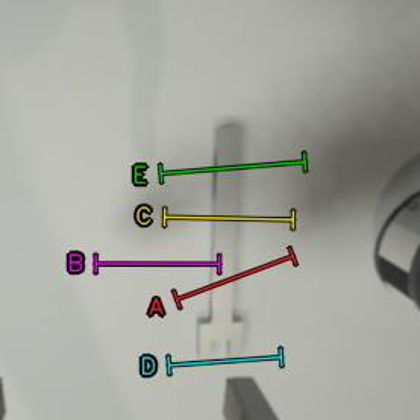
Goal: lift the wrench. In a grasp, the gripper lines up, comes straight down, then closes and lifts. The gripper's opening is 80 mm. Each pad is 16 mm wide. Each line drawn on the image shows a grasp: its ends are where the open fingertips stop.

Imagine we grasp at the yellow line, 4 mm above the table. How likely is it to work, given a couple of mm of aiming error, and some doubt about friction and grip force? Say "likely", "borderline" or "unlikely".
likely
